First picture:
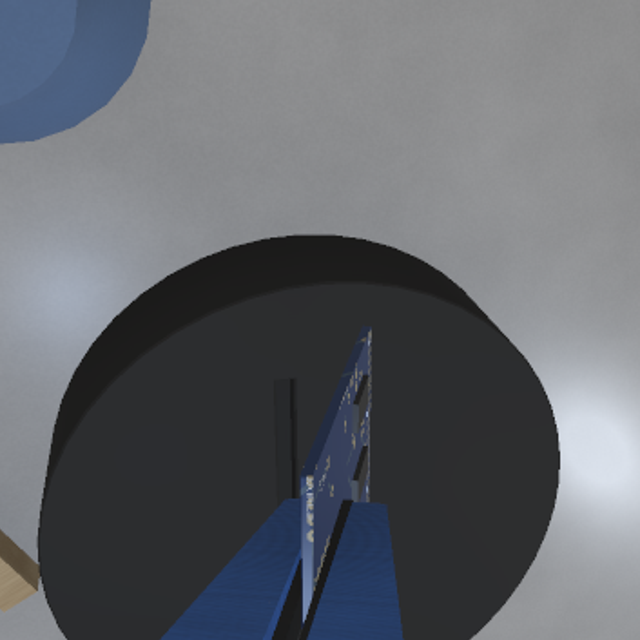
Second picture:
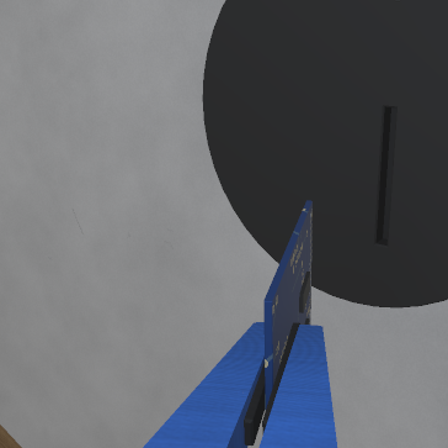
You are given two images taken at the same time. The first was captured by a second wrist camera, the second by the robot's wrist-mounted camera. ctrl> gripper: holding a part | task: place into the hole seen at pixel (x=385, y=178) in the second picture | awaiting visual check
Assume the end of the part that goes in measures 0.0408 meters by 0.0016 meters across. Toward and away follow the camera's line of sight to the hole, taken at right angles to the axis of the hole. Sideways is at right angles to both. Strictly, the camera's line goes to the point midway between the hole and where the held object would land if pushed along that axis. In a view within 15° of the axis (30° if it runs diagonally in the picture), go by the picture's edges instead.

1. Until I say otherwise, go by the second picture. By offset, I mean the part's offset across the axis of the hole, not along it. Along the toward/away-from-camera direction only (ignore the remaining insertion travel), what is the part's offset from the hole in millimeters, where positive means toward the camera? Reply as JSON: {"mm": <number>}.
{"mm": -23.5}
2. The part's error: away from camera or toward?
Away from the camera.
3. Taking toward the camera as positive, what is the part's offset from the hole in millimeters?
-23.5 mm
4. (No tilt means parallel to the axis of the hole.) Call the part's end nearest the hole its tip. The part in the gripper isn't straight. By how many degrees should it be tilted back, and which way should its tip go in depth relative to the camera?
15°, tip toward the camera
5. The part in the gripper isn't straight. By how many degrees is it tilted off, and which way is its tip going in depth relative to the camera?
15°, tip away from the camera
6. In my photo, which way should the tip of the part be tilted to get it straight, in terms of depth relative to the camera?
Toward the camera
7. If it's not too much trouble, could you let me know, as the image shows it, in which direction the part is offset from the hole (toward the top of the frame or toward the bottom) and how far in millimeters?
Toward the bottom of the frame, 10.7 mm
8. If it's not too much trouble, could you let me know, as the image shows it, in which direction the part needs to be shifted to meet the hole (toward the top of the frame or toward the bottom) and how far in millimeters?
Toward the top of the frame, 10.7 mm
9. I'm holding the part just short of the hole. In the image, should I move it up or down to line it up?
up
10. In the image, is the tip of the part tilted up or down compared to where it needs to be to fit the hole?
up
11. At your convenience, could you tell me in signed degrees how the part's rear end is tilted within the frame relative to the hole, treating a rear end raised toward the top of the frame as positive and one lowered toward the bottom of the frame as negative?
-16°
